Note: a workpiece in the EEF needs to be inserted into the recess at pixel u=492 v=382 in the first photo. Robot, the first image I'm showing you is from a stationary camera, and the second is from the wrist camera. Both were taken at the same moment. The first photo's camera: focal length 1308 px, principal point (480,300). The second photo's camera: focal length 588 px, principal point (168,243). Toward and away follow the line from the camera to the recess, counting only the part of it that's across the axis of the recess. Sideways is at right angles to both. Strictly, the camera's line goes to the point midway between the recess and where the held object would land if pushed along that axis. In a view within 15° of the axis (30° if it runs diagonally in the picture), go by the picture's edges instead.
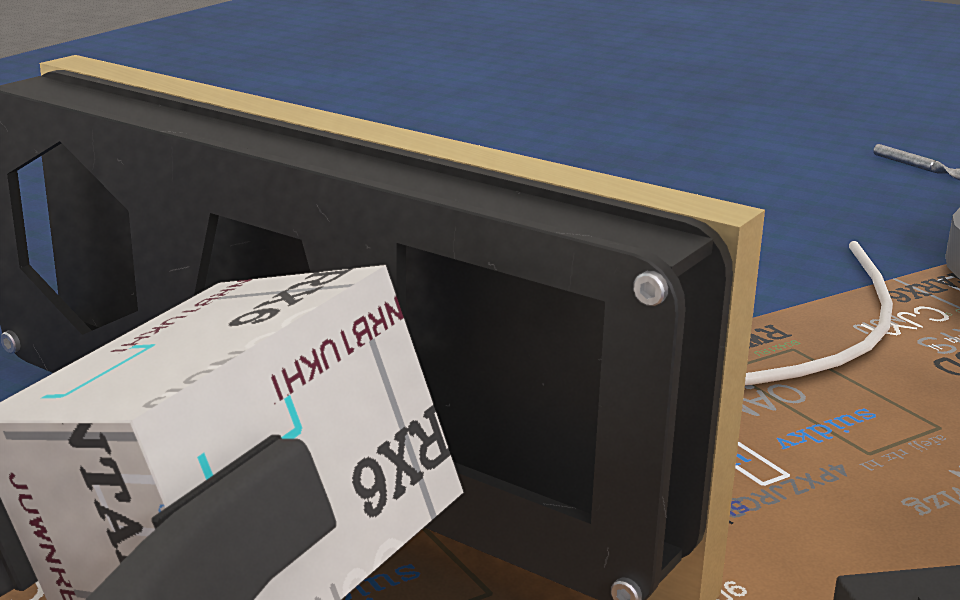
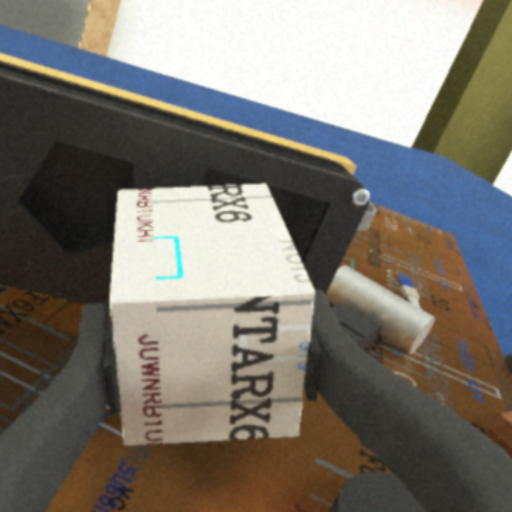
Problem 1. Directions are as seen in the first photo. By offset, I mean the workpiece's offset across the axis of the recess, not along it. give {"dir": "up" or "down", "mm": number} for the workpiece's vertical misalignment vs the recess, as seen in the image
{"dir": "up", "mm": 16.6}
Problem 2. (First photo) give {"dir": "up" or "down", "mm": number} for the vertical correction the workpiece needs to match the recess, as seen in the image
{"dir": "down", "mm": 16.6}
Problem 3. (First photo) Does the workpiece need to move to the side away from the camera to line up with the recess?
No
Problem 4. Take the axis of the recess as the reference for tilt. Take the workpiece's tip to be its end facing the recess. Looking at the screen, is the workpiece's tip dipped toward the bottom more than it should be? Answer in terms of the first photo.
No
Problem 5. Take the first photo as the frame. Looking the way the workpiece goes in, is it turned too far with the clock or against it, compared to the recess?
Against it
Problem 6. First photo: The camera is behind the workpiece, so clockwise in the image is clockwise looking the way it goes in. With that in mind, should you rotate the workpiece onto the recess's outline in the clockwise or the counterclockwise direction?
Rotate it in the clockwise direction.
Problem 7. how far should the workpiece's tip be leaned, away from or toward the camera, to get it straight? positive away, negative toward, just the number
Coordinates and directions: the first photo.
+3°
